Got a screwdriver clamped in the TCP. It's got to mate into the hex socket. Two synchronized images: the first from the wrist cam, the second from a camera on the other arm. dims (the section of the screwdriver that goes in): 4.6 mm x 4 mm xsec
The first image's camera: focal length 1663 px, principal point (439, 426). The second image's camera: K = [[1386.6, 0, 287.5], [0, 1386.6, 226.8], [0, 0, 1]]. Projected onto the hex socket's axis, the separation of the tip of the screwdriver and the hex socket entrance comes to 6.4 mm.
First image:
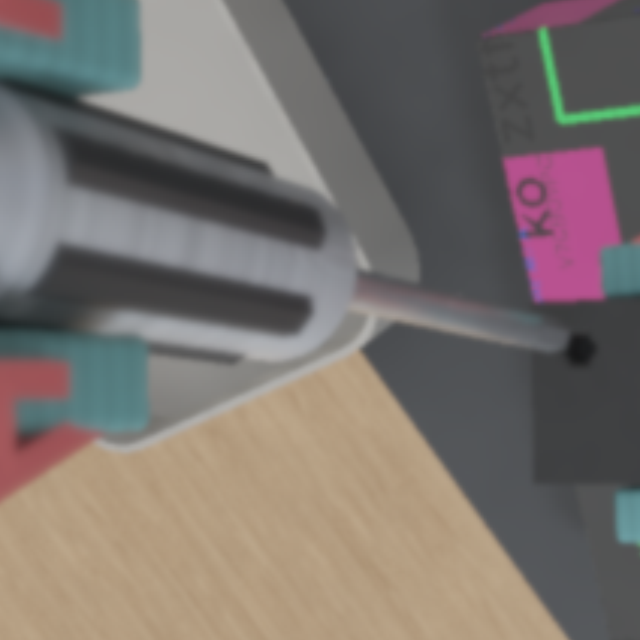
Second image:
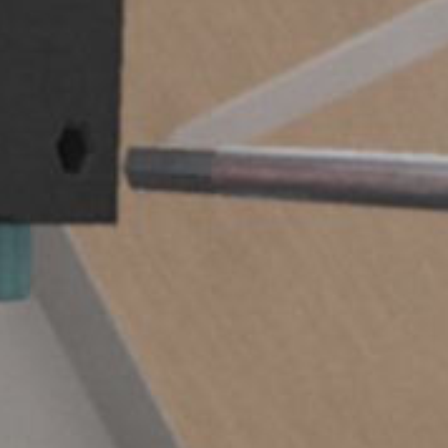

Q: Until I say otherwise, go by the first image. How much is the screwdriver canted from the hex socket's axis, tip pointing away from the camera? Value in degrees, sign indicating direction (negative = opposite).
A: +2

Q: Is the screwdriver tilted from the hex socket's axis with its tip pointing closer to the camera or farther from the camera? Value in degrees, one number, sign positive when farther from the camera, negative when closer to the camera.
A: +2

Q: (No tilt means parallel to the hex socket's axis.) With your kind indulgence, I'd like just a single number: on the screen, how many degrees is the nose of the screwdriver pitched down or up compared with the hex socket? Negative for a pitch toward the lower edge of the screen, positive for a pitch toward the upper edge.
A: -4°

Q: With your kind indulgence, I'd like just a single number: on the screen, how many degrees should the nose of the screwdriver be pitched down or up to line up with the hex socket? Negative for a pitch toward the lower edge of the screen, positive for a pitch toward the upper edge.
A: +4°

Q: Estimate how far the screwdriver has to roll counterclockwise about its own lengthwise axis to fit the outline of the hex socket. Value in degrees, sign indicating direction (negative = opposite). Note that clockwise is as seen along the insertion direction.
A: -13

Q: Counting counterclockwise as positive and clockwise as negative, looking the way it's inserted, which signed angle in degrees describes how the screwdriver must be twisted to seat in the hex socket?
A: -13°
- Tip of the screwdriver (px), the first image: (555, 335)
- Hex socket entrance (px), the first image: (578, 348)
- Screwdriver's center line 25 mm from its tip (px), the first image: (477, 317)
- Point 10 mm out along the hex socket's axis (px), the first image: (548, 347)
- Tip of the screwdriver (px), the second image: (134, 166)
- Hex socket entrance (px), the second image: (76, 150)
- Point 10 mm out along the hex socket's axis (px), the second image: (165, 147)
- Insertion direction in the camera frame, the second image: [-0.88, 0.00, 0.47]
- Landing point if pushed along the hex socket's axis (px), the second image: (79, 167)
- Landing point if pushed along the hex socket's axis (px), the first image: (574, 336)
